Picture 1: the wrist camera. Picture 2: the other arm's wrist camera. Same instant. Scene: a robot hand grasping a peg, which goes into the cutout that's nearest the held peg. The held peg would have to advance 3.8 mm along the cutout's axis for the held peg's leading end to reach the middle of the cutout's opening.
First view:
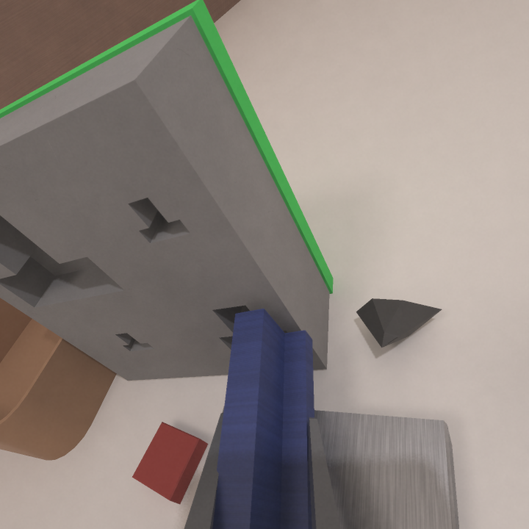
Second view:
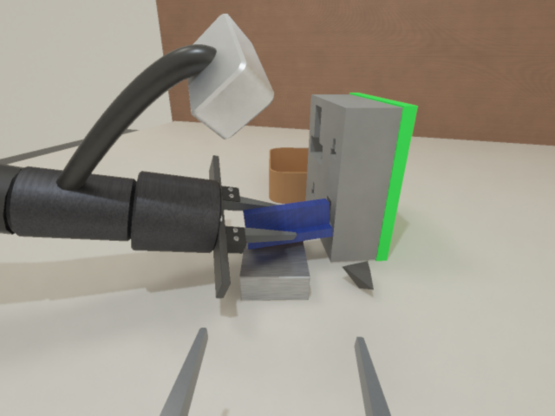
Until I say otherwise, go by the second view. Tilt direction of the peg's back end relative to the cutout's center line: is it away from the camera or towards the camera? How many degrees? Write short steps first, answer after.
If it were straight, the peg would be seen about 75° from end-on
It's seen about 74° from end-on
Its back end leans 75 - 74 = 1° towards the camera, so its tip points away from the camera
Answer: towards, 1 degree
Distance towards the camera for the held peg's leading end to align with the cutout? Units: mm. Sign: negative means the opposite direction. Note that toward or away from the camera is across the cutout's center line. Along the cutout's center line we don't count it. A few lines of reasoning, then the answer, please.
The second view: tip at (327,215), cutout at (327,213)
The first view: tip at (265,328), cutout at (246,329)
Let g be the gap along the axis, d the offset away from the second view's camera, and s the offset downward in the second view
s ≈ 1.3 mm
In the second view it looks 0.4 mm out along the axis: 0.96 g + 0.27 d = 0.4
In the first view it looks 7.4 mm across the axis (right is positive): -0.51 d + 0.86 s = 7.4
Solving: g = 3.9 mm, d = -12.3 mm
Answer: -12.3
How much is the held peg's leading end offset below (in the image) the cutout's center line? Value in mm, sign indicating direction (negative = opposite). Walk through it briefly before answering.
Tip at (327,215), cutout at (327,213)
Gap along the axis ≈ 3.8 mm
Pushed straight in, it lands at (331,214)
Its miss has a component of 1.4 px down in the image
Scale that way ≈ 1.04 px/mm
Offset = 1.4 / 1.04 = 1.3 mm
Answer: 1.3
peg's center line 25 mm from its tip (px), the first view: (261,391)
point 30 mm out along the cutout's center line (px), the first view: (233,398)
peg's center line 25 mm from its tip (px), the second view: (301,218)
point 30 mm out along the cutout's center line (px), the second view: (297,214)
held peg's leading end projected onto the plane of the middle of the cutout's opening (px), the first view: (266,320)
